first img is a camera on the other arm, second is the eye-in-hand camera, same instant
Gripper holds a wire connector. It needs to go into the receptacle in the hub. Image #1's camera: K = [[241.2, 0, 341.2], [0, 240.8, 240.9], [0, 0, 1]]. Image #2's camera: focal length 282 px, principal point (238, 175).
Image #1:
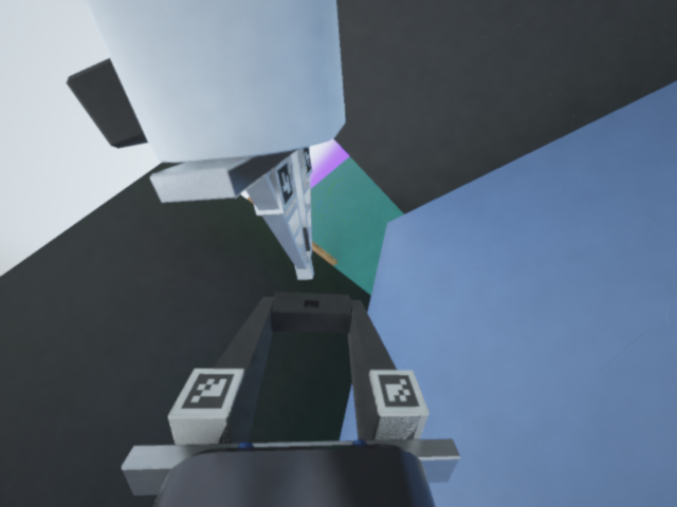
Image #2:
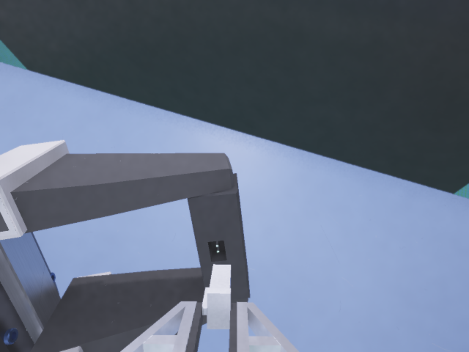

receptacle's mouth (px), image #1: (311, 303)
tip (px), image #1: (306, 276)
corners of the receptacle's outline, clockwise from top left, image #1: (304, 299), (319, 300), (318, 307), (303, 306)
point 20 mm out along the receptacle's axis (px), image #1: (313, 276)
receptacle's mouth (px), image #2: (217, 251)
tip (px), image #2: (222, 276)
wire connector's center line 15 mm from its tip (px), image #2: (218, 311)
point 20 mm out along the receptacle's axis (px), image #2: (214, 295)
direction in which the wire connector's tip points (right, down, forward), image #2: [0.00, -0.19, 0.98]
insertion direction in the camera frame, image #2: [-0.02, -0.38, 0.93]
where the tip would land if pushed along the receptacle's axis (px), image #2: (223, 241)
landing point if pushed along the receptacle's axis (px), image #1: (305, 300)

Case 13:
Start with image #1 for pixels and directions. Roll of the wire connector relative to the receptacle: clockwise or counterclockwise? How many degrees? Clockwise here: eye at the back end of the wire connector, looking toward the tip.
clockwise, 7°

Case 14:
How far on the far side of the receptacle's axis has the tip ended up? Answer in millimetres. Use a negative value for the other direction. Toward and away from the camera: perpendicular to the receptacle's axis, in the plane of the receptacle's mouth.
2.8

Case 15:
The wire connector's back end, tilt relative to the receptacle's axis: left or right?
left

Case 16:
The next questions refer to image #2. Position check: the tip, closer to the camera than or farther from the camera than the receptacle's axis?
closer

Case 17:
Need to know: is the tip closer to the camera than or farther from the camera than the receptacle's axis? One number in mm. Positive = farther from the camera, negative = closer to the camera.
-4.4
